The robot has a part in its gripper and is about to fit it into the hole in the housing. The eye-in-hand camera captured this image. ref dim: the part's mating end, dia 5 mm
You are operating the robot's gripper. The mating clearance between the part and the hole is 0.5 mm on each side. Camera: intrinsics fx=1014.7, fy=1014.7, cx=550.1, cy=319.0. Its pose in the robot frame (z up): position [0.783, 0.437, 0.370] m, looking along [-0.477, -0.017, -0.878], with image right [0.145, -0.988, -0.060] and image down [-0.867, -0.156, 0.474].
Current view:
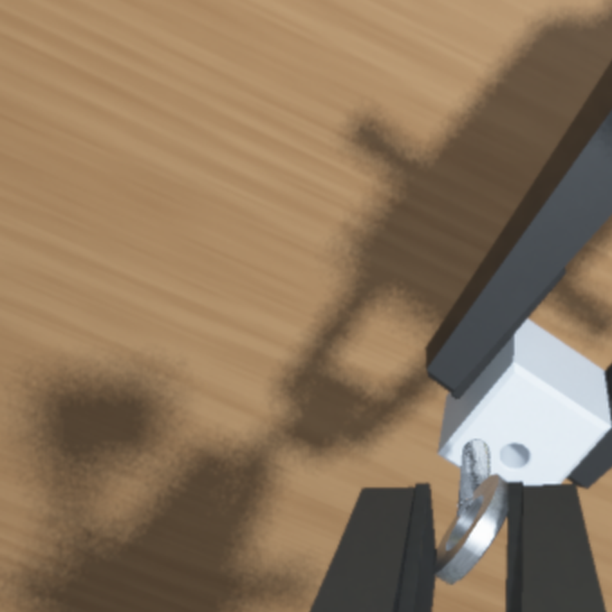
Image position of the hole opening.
(514, 457)

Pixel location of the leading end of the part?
(476, 451)

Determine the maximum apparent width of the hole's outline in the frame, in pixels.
30 px

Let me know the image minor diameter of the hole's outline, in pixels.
26 px

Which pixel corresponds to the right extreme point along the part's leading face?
(490, 452)

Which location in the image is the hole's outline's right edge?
(529, 457)

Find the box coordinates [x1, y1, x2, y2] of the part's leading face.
[462, 438, 490, 465]

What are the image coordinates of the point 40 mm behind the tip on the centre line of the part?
(472, 545)

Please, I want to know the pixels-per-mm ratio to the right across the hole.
5.1

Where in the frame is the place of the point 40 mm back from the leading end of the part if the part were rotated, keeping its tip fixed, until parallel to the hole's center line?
(462, 609)

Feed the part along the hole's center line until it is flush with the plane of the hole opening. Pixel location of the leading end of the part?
(481, 397)

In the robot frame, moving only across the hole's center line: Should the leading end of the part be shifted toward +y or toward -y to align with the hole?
-y

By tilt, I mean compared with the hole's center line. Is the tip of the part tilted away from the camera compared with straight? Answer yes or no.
yes

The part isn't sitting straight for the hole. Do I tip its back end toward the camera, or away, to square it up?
Away

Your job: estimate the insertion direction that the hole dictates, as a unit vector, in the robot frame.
[-0.07, 0.07, -1.00]

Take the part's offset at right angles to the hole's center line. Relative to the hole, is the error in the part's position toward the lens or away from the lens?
Toward the lens

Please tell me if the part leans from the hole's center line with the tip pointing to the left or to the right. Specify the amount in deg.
Left, 1°

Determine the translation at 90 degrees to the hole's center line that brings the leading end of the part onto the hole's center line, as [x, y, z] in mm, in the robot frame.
[-12.3, -8.0, 0.4]

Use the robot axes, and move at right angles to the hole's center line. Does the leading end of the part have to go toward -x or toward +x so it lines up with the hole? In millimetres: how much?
-x, 12 mm

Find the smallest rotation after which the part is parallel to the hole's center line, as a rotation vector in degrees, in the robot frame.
[0, -14, -1]

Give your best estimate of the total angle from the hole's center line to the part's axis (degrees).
14°
